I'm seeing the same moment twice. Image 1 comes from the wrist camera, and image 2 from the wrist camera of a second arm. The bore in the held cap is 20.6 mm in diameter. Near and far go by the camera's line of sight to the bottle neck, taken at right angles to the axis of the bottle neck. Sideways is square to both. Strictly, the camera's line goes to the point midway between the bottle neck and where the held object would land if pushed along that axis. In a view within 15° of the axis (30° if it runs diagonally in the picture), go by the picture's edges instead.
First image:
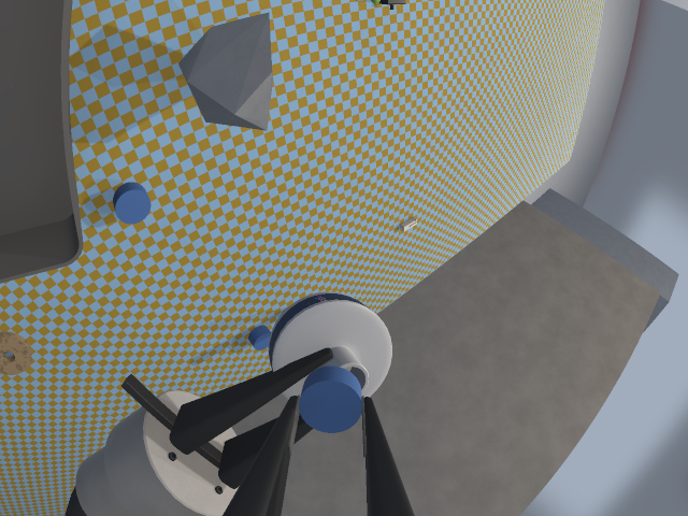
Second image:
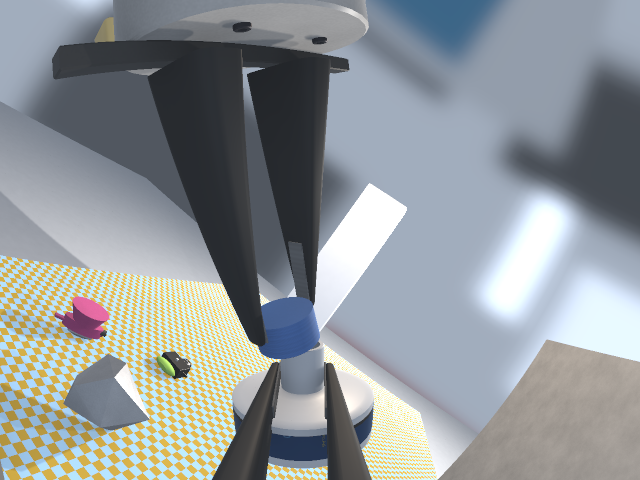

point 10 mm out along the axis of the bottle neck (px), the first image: (356, 392)
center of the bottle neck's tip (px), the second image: (302, 344)
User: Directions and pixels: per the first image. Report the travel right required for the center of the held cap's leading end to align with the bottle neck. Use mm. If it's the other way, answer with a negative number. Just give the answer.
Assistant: +8.7
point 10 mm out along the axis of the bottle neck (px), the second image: (301, 321)
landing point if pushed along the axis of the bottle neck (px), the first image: (329, 387)
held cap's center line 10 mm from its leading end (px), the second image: (283, 319)
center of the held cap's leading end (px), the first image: (331, 391)
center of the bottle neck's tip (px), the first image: (349, 382)
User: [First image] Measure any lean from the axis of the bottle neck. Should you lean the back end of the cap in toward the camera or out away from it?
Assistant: away
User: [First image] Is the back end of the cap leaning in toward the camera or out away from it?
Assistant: toward
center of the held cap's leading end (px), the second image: (289, 341)
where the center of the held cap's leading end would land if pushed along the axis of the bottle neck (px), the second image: (289, 350)
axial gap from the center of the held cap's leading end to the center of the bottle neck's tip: 4.0 mm
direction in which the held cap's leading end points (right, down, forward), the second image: [0.20, 0.94, 0.27]
